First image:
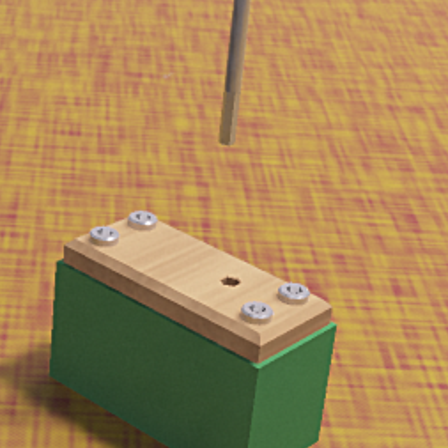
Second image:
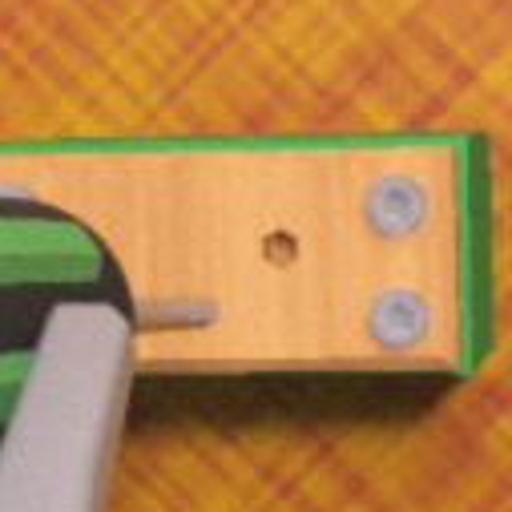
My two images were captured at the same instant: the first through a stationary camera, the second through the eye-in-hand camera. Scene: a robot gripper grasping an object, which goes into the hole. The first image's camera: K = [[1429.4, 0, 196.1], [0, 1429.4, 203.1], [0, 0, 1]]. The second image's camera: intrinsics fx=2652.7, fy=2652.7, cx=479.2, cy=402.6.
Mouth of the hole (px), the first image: [230, 280]
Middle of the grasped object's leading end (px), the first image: [226, 143]
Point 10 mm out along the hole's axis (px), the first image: [235, 234]
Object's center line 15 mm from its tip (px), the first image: [235, 63]
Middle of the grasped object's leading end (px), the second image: [204, 310]
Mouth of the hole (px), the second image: [279, 249]
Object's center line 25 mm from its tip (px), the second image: [126, 316]
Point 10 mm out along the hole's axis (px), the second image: [262, 256]
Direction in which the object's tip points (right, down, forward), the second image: [0.15, -0.05, 0.99]
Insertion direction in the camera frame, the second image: [0.09, -0.12, 0.99]
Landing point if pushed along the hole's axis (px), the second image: [260, 284]
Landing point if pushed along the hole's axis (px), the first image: [210, 282]

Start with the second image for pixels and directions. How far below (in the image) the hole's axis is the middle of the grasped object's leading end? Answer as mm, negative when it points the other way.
4

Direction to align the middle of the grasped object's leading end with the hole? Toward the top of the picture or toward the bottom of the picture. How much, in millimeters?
4 mm up

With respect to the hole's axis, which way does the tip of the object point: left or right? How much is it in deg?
3° right

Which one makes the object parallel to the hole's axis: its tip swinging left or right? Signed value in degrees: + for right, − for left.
-3

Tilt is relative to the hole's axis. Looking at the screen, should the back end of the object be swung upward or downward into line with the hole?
downward

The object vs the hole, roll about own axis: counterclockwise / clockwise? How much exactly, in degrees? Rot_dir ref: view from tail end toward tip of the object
Hard to tell from this view: somewhere between 5° clockwise and 26° counterclockwise. A closer look or another angle would help.
